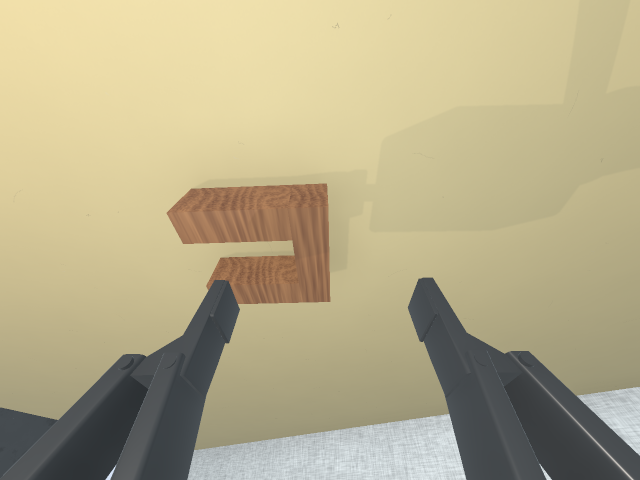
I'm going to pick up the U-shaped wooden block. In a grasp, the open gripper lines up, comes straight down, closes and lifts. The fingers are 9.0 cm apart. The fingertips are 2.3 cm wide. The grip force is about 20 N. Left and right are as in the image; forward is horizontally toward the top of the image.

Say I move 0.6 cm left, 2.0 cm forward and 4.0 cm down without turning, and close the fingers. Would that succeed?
No

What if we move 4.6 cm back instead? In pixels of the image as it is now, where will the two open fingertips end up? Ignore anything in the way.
(251, 340) and (393, 339)

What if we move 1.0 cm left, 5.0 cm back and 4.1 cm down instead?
(252, 293) and (367, 292)

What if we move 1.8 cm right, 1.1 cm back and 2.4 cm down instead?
(279, 274) and (424, 272)

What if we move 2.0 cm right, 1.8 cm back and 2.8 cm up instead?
(269, 369) and (466, 368)

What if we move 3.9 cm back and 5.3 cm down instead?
(266, 272) and (378, 270)

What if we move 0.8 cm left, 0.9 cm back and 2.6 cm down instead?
(238, 269) and (382, 267)

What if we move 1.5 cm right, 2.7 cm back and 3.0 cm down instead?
(278, 284) and (409, 283)

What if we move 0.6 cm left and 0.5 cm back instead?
(225, 301) and (398, 299)
